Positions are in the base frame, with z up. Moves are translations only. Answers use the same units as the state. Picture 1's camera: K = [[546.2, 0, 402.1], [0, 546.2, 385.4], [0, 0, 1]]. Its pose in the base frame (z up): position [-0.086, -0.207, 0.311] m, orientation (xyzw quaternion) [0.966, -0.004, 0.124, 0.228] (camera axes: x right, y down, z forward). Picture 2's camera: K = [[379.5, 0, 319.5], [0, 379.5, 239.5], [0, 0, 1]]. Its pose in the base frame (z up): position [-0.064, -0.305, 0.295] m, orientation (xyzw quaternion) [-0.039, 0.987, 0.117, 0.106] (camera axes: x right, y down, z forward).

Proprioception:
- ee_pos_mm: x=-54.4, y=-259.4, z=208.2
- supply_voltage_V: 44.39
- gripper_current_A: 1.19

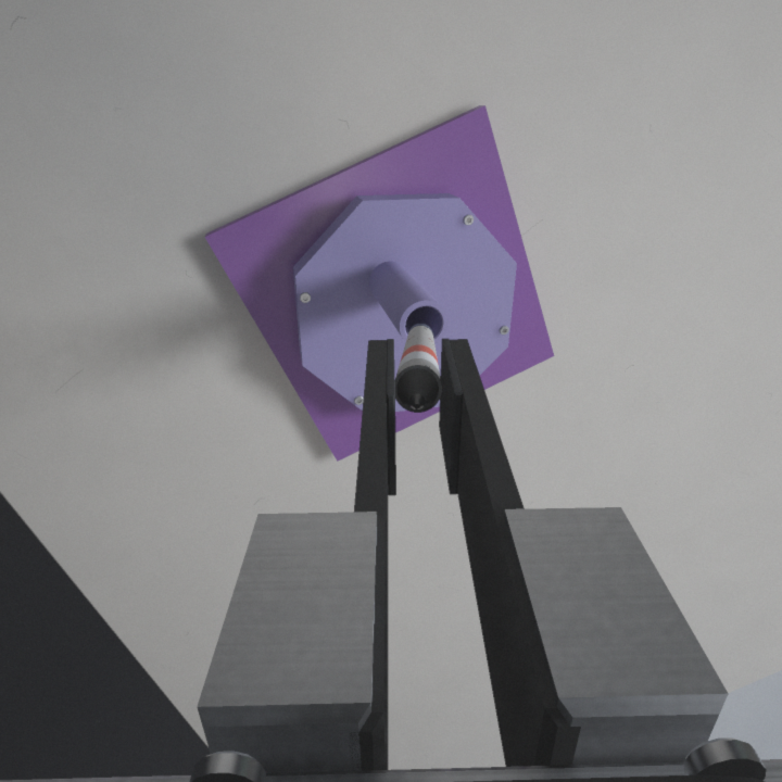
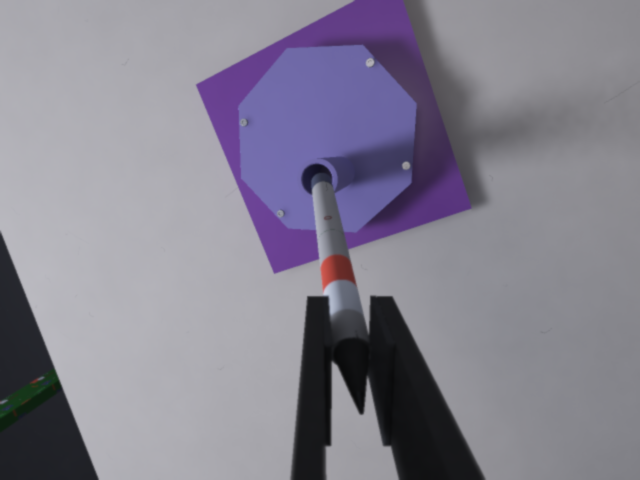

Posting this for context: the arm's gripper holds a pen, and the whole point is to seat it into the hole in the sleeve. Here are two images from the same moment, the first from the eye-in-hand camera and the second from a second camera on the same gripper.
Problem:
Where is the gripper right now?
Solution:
x=-54.4, y=-259.4, z=208.2
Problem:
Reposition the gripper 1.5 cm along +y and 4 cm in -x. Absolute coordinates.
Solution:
x=-94.4, y=-244.4, z=208.2
